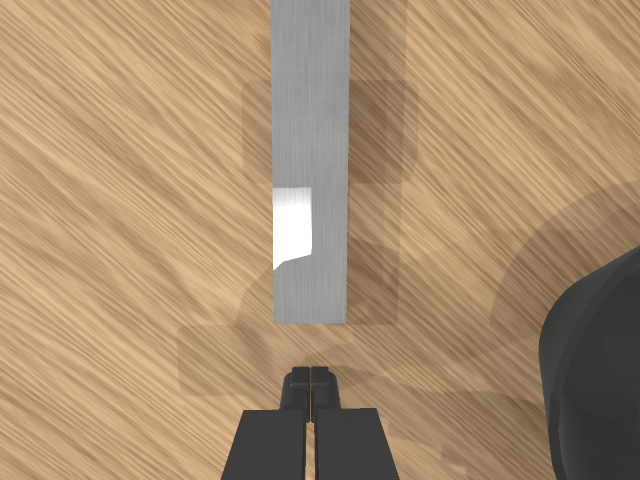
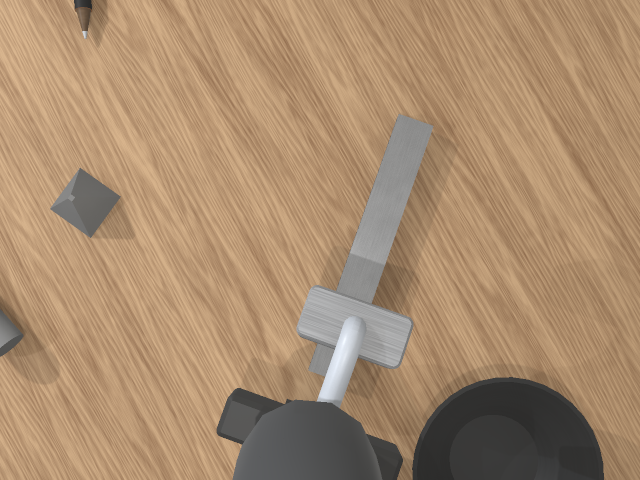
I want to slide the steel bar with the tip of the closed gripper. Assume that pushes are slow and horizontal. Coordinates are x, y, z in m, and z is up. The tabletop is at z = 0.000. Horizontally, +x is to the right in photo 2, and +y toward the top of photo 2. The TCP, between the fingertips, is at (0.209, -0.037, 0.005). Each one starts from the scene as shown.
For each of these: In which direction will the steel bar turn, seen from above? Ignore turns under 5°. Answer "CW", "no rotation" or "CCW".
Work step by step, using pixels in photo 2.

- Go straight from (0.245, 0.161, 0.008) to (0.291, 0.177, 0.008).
Center of mass: (370, 247)
Path: (355, 167) to (413, 147)
Looking along the push, its line passes 0.065 m left of the center of mass.
Pushing on the left turns it clockwise.
Answer: CW

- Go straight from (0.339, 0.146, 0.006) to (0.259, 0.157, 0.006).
Center of mass: (370, 247)
Path: (472, 186) to (373, 172)
Looking along the push, its line passes 0.061 m right of the center of mass.
Pushing on the right turns it counterclockwise.
Answer: CCW
